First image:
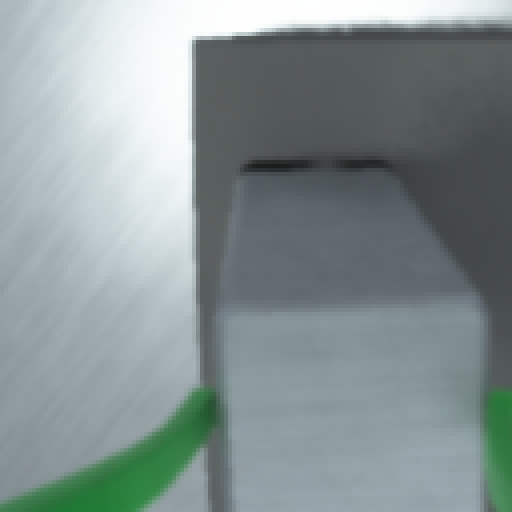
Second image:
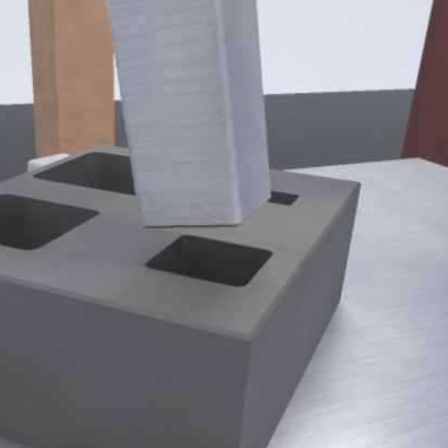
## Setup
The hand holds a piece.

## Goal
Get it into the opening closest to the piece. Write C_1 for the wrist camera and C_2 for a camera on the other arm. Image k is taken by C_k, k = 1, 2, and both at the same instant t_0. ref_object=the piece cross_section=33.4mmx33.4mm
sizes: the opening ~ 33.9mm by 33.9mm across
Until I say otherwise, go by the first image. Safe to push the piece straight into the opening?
Not yet. Tilt the piece's tail end 11° left, pivoting on its tip. Move the piece 2.2 mm left. Then guide it straight in.
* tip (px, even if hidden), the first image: [317, 249]
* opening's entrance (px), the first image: [317, 237]
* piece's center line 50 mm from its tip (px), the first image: [328, 304]
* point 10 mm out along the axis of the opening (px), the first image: [310, 245]
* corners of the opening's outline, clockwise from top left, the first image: [239, 160], [394, 159], [395, 313], [244, 312]
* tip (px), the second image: [207, 213]
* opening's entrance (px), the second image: [210, 258]
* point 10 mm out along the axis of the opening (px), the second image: [212, 229]
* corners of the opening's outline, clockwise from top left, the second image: [141, 266], [183, 233], [275, 251], [243, 288]
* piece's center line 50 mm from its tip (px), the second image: [188, 44]
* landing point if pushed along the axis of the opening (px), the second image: [204, 257]
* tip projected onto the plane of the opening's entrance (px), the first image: [327, 237]
